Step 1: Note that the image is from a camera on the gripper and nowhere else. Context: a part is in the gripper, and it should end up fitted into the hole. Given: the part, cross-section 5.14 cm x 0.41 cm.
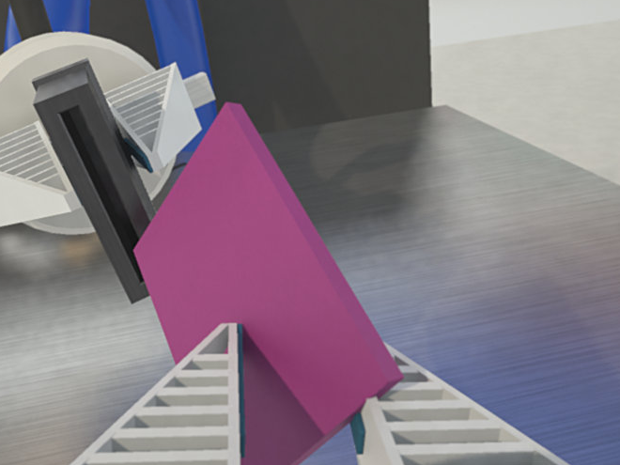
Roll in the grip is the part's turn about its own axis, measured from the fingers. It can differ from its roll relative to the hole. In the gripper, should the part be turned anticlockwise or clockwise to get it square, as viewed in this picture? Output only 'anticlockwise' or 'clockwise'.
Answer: anticlockwise
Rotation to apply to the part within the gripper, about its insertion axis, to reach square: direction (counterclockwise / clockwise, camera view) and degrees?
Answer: counterclockwise, 31°
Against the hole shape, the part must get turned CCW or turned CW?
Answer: CCW
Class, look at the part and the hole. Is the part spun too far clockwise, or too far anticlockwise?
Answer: clockwise
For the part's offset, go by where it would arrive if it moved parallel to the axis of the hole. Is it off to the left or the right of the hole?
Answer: right
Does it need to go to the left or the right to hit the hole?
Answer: left
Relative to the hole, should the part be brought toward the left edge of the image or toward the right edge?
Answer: It should be brought toward the left edge.
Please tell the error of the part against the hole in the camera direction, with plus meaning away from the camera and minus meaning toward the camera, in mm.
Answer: -4.9 mm
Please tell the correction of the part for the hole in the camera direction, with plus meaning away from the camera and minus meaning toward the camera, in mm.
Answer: +4.9 mm
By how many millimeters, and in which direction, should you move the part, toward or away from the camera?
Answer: 4.9 mm away from the camera
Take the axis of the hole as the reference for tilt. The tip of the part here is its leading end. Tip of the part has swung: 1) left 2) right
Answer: 1
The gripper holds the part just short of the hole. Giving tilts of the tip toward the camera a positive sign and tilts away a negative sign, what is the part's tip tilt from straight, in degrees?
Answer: +34°
